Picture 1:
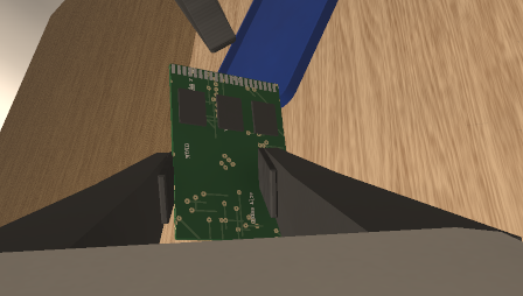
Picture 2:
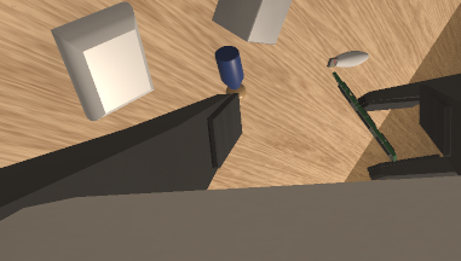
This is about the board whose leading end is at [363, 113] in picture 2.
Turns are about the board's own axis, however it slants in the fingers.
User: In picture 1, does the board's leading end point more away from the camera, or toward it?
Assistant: Away
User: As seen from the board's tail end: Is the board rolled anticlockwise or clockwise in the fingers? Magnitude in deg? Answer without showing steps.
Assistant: 24.2 degrees clockwise
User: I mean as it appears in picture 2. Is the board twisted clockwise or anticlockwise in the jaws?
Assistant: Anticlockwise
